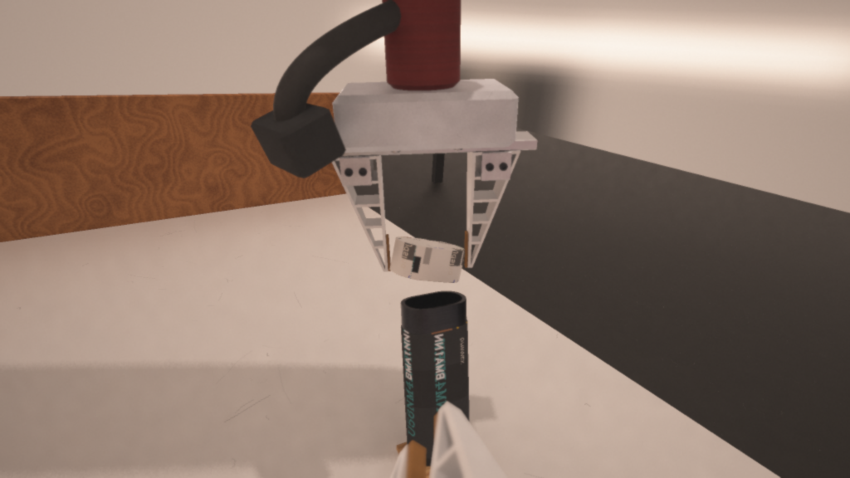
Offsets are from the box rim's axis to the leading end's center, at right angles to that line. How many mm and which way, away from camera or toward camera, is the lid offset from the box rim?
15.0 mm away from the camera.
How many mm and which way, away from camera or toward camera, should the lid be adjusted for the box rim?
15.0 mm toward the camera.
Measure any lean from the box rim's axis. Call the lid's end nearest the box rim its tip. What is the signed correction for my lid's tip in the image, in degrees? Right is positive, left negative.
13°
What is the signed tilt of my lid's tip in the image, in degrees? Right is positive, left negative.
-13°
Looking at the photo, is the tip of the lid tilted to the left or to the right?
To the left.
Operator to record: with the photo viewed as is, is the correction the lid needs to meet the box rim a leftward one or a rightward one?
Rightward
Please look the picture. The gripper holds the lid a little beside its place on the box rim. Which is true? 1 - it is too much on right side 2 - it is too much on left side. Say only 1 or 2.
2
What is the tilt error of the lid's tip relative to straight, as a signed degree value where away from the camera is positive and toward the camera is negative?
-5°
